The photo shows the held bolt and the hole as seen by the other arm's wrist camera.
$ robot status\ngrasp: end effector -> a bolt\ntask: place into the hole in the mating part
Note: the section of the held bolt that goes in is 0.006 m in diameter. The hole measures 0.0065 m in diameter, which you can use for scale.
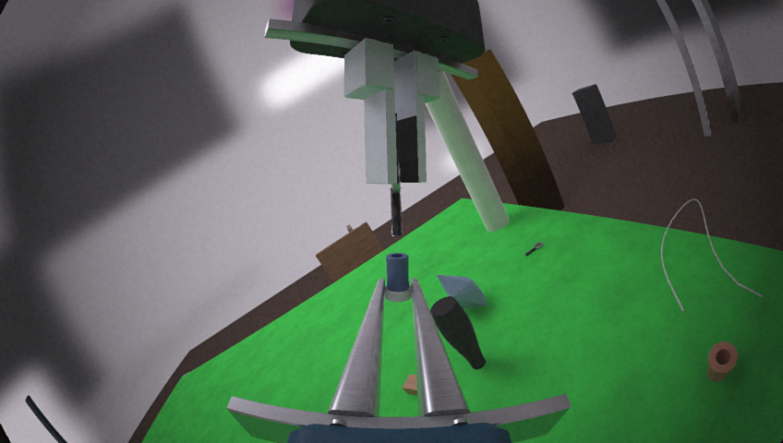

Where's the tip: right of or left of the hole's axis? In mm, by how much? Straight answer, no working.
0 mm

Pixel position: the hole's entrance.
(397, 255)

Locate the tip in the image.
(397, 235)

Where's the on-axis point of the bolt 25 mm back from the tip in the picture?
(395, 187)

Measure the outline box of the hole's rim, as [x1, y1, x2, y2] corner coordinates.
[391, 254, 403, 257]

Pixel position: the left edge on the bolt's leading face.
(391, 235)

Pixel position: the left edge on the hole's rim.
(391, 255)

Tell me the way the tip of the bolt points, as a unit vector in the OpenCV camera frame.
[0.03, 0.99, 0.16]

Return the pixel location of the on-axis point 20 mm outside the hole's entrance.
(396, 218)

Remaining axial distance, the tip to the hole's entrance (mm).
11 mm

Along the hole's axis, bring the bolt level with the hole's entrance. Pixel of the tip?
(397, 255)

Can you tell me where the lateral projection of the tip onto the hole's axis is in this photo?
(396, 235)
